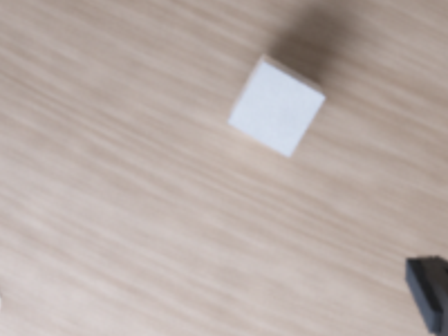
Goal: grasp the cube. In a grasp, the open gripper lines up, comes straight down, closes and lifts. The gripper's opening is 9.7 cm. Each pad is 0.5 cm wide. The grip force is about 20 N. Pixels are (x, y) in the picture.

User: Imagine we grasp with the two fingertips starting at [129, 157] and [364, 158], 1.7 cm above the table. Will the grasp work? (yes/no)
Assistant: no
